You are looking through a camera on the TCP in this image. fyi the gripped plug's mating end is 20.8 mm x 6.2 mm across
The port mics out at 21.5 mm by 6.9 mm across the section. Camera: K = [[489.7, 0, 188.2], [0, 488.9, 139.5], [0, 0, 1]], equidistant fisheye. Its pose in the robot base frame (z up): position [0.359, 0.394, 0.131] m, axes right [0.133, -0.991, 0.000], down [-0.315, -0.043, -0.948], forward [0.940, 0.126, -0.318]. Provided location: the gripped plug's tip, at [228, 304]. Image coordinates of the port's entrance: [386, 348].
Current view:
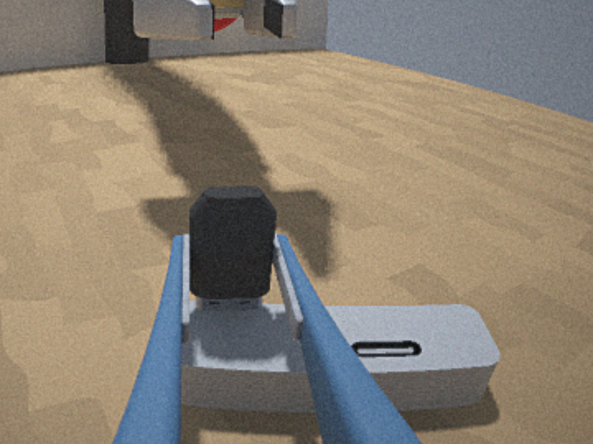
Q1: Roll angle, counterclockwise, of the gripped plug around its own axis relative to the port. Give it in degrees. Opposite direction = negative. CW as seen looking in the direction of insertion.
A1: 8

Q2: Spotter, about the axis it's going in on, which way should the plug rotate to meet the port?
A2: Clockwise

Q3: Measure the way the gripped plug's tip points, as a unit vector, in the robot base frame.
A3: [0.00, 0.00, -1.00]

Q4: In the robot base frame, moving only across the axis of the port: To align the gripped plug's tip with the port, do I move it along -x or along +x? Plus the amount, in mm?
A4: -x, 17.7 mm

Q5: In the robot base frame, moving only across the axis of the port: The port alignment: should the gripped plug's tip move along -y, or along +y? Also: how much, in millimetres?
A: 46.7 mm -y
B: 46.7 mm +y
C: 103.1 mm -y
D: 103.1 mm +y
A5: A

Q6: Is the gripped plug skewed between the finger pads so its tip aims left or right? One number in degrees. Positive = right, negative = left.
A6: 0

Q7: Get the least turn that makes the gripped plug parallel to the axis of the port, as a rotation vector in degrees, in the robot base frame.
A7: [0, 0, 0]

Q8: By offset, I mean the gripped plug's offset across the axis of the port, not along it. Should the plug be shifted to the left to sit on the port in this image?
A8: No

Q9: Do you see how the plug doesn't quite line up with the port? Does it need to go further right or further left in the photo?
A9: It needs to go further right.

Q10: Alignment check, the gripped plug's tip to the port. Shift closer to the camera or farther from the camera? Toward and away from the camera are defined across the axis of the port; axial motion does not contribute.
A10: closer

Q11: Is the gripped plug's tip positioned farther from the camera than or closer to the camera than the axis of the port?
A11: farther
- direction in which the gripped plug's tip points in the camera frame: [0.00, 0.95, 0.32]
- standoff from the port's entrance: 1.2 mm
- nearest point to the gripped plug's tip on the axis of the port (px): [387, 345]
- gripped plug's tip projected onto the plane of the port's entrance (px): [228, 307]
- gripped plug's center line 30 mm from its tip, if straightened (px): [232, 219]
